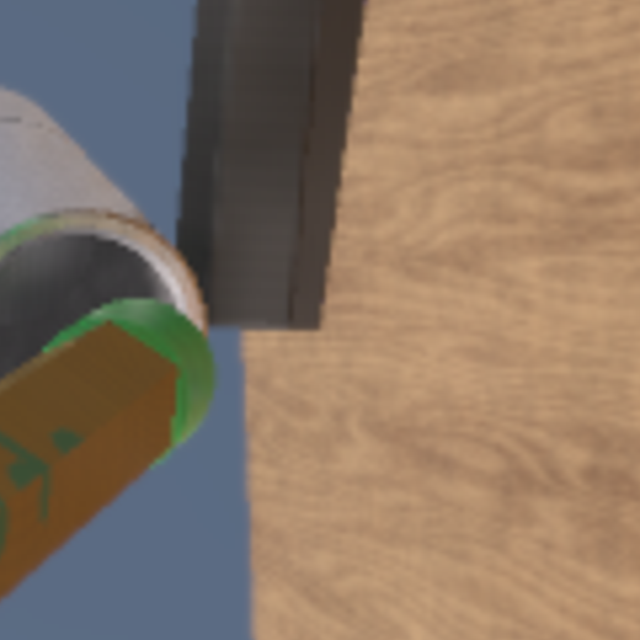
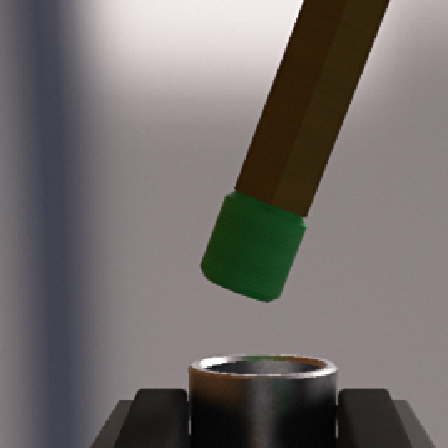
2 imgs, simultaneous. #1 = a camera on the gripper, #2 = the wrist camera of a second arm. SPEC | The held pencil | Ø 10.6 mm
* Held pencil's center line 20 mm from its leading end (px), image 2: [296, 132]
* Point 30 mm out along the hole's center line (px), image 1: [141, 439]
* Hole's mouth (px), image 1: [75, 342]
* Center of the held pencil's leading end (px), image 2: [237, 289]
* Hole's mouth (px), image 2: [262, 364]
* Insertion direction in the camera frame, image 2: [0.00, 0.97, 0.23]
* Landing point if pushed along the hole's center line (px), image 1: [120, 346]
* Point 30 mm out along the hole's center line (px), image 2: [262, 115]
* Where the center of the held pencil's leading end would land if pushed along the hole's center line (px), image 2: [237, 364]
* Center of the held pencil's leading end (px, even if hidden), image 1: [140, 374]
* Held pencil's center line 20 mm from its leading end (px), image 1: [73, 425]
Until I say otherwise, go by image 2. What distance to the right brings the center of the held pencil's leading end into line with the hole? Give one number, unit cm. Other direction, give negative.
0.32
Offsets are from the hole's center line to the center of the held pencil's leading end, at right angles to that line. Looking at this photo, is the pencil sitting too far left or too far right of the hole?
It's sitting too far left.
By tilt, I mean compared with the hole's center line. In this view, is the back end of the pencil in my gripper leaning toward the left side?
No
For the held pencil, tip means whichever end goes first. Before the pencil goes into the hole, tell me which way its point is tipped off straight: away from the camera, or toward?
Away
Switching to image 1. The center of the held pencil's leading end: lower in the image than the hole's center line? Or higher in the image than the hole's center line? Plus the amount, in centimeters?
Lower, 0.03 cm
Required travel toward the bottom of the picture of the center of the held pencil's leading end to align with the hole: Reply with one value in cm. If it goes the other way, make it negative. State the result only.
-0.03
